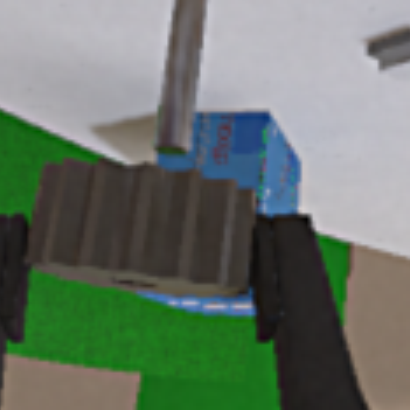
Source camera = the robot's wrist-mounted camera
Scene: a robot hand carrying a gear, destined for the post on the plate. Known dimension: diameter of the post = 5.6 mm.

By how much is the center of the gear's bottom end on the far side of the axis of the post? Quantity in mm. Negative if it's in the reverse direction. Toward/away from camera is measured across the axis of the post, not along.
0

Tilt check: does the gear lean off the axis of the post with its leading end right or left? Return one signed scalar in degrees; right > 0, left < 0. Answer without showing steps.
0

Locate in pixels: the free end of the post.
(170, 152)

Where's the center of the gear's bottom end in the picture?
(149, 187)

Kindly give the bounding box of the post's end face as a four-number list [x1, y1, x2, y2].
[152, 146, 189, 157]

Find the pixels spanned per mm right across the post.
6.7

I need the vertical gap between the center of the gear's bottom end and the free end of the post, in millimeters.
6

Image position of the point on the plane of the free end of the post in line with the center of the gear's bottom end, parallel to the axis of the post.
(155, 150)

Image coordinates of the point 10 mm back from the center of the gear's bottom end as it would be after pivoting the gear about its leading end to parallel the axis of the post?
(139, 250)
